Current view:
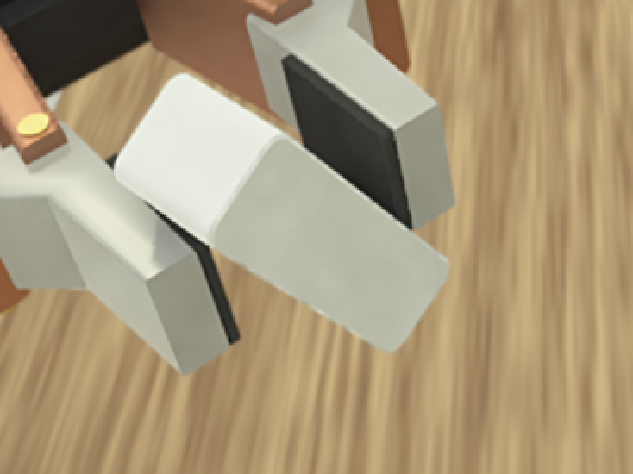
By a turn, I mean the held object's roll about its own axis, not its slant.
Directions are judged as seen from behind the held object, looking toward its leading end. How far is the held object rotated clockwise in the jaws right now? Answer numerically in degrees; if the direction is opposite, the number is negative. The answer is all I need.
28
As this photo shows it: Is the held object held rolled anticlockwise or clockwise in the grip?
Anticlockwise
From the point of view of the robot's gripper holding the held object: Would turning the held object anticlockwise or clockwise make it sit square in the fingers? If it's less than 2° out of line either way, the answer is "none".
Anticlockwise
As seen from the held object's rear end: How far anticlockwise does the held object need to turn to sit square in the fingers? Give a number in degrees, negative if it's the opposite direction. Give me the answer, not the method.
28
